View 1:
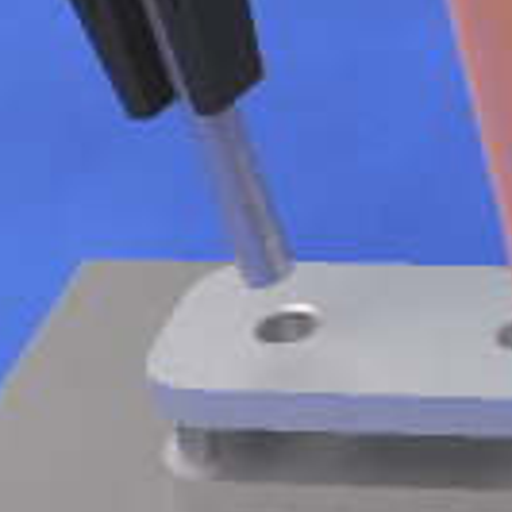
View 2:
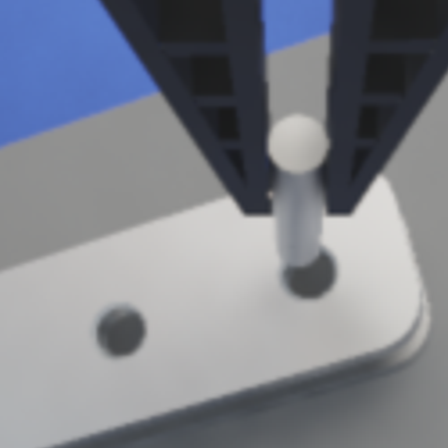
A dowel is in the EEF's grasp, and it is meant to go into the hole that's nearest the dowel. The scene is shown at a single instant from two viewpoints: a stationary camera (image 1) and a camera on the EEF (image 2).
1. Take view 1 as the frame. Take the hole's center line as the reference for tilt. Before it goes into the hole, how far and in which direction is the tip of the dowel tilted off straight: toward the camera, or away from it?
8° toward the camera

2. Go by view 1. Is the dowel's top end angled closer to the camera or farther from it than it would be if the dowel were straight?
It's angled farther from the camera.

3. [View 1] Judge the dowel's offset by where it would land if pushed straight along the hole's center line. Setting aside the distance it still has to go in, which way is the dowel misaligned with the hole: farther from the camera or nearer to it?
Nearer

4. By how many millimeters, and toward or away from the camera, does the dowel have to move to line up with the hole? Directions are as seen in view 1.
1.5 mm away from the camera.

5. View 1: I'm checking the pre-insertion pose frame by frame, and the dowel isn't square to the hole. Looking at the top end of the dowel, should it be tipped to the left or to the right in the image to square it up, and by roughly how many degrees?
To the right, about 9°

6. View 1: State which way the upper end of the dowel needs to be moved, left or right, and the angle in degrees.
Right, 9 degrees

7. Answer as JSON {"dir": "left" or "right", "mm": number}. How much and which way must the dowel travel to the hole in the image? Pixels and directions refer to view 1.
{"dir": "right", "mm": 1.2}
